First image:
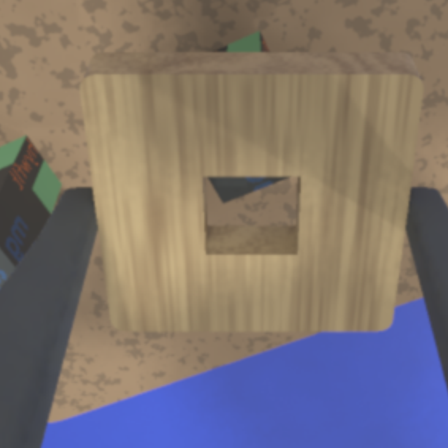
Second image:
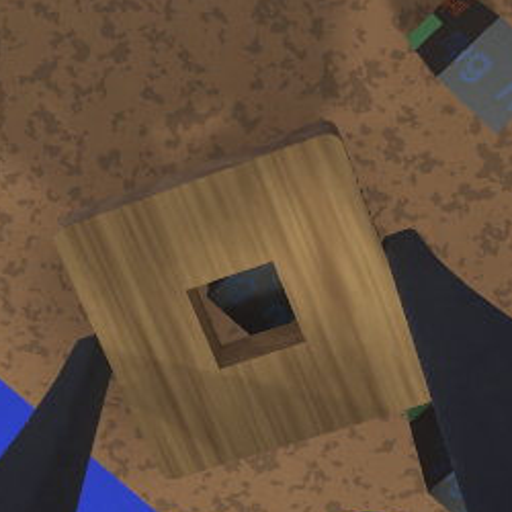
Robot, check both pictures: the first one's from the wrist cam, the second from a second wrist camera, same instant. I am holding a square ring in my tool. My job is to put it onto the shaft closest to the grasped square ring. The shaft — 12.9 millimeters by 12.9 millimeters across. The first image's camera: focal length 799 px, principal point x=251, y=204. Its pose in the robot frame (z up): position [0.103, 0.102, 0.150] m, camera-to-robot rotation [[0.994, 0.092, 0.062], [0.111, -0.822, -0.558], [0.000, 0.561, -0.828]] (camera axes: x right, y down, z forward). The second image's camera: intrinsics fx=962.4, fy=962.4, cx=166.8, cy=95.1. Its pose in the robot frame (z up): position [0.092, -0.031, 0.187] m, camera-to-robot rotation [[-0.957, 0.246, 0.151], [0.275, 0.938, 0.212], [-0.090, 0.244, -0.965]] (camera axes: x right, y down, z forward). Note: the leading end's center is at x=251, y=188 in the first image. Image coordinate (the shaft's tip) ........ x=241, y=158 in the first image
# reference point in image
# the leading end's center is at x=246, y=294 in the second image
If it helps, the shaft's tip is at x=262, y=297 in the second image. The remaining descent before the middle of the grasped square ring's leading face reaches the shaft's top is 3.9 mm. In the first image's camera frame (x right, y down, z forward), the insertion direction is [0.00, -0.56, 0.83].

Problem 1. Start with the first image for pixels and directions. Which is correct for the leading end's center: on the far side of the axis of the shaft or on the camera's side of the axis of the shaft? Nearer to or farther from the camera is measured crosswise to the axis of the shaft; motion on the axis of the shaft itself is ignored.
far side

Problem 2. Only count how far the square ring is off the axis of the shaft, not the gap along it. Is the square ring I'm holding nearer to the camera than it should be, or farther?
It's farther than it should be.

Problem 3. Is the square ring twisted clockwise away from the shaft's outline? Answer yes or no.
Yes

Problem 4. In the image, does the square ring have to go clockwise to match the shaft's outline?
No.

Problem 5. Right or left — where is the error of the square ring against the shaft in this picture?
Right

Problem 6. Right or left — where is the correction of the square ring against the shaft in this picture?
Left

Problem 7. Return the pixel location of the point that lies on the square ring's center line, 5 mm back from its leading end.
x=251, y=207

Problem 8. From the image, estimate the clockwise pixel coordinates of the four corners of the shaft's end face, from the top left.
x=186, y=141, x=261, y=109, x=295, y=175, x=223, y=203

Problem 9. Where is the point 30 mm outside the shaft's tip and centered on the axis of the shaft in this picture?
x=239, y=281

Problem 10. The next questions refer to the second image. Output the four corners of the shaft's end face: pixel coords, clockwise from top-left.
x=206, y=297, x=261, y=245, x=318, y=297, x=263, y=347

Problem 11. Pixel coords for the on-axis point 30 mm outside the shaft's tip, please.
x=263, y=397

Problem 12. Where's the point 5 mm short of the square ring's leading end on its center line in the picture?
x=245, y=308

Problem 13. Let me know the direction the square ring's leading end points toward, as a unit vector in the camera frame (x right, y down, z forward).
[0.09, -0.24, 0.97]

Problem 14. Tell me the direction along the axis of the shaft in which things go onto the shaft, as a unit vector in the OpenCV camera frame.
[0.09, -0.24, 0.97]

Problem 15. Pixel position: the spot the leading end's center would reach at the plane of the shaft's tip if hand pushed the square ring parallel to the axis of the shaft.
x=246, y=283

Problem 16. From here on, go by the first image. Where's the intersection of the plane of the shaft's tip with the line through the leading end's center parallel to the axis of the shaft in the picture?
x=251, y=175

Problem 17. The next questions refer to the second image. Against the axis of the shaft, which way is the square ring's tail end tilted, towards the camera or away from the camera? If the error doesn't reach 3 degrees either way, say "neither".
neither
